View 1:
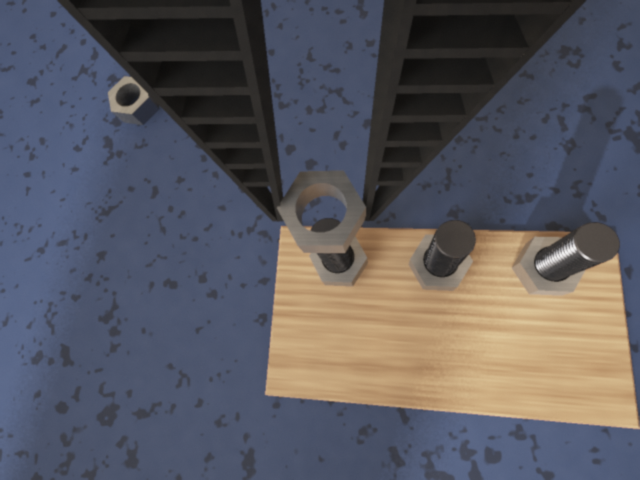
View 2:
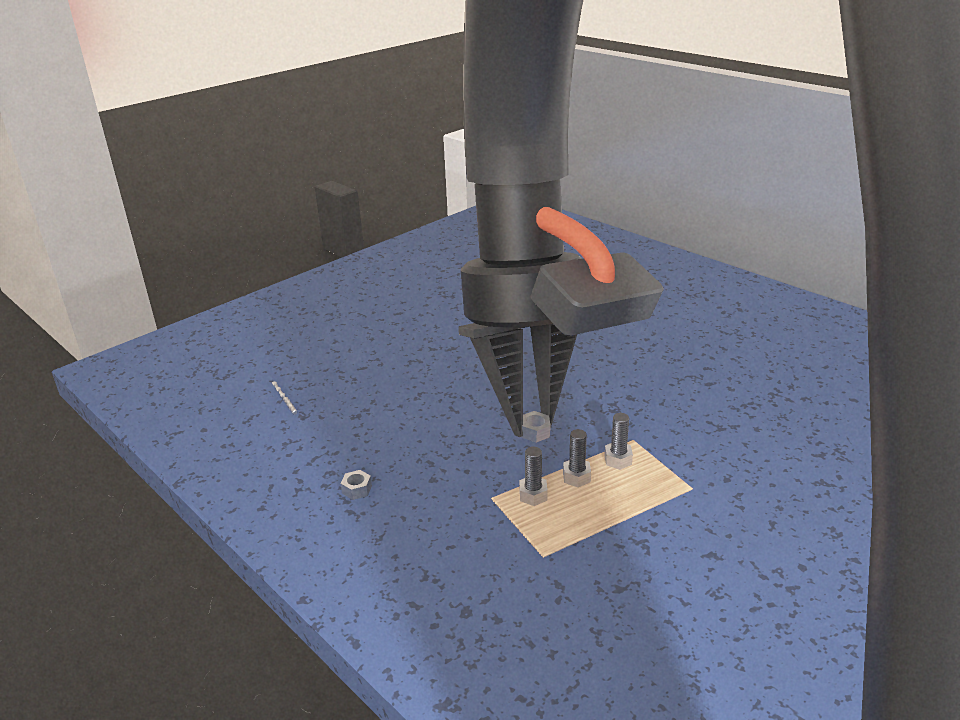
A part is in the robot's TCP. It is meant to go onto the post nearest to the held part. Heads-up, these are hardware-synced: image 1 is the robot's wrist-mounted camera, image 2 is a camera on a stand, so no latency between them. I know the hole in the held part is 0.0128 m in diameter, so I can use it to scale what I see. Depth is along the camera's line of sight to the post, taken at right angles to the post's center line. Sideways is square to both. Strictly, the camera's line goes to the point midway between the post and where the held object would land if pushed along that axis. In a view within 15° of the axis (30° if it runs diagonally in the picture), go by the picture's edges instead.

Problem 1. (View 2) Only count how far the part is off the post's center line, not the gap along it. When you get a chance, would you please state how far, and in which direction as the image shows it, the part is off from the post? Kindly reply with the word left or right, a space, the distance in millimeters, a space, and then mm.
right 0.8 mm
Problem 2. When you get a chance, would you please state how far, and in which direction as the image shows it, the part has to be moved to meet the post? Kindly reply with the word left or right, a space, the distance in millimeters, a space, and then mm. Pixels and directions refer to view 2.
left 0.8 mm
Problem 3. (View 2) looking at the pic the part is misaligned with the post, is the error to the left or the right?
to the right
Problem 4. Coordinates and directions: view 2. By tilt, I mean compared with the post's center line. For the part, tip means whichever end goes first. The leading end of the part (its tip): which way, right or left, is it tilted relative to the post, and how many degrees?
Left, 3°
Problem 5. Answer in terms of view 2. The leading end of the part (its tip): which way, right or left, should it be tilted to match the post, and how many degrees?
Right, 3°
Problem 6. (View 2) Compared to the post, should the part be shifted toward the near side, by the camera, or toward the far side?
Toward the near side, 1.2 mm.
